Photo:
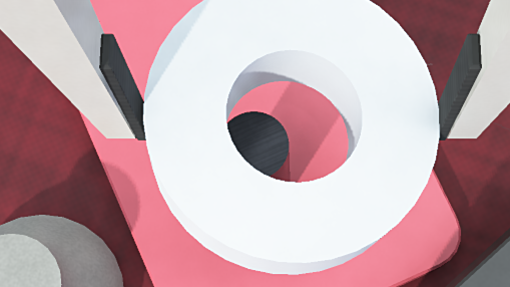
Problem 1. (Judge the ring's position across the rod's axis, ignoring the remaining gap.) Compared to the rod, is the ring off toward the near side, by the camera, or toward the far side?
Toward the near side, 2 mm.
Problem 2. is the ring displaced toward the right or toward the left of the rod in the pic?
toward the right
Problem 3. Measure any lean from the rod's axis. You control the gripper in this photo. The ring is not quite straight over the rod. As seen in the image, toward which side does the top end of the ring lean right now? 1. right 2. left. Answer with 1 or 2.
1
